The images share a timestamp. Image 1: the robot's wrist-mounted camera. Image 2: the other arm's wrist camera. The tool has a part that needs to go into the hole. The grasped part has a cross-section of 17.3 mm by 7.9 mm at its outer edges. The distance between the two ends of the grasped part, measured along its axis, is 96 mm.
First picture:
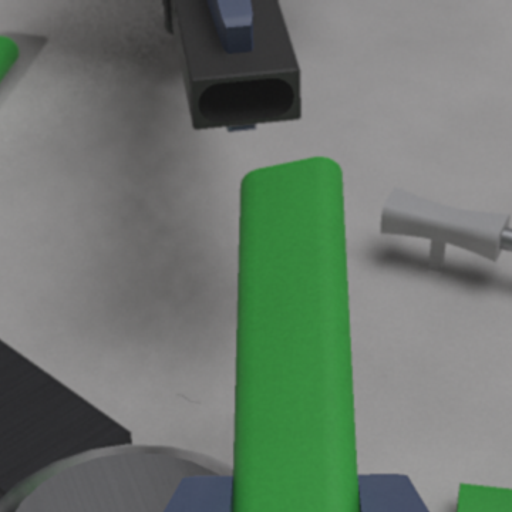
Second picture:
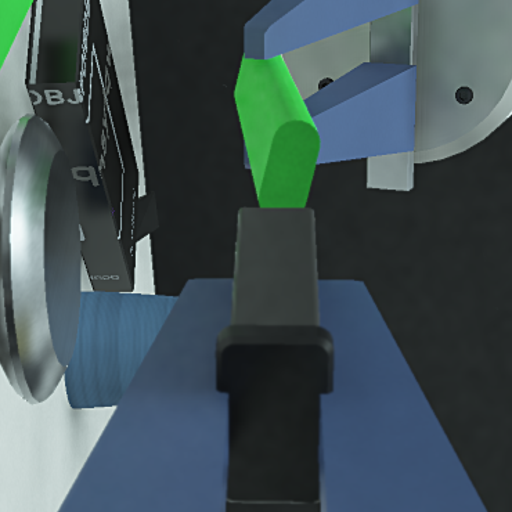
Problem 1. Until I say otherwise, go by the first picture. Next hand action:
Swing the part's back end 9.2° right and 2.5° toward the camera, pivoting on its tip. Twist it 13.6° clockwise, as seen from its back end. Shift the part 0.4 cm left and 0.1 cm away from the camera. Then push it straight in.
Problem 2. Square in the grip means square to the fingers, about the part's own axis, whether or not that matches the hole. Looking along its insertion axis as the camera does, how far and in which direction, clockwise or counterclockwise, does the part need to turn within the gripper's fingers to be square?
It needs to turn 13.6° clockwise in the fingers.
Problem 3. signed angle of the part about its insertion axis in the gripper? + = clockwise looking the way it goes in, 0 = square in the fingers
-13.6°
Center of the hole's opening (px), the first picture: (246, 100)
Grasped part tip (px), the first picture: (291, 181)
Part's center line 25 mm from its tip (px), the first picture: (292, 283)
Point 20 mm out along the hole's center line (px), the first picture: (262, 161)
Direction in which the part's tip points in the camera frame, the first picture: [-0.01, -0.74, 0.67]
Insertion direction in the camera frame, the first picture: [-0.15, -0.68, 0.72]
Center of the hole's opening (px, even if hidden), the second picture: (275, 270)
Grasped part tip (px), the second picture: (289, 171)
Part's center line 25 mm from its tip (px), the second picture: (278, 139)
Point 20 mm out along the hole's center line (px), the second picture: (276, 214)
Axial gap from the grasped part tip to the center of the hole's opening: 3.0 cm
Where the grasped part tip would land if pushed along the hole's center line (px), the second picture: (290, 247)
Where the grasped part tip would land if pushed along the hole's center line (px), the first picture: (265, 88)
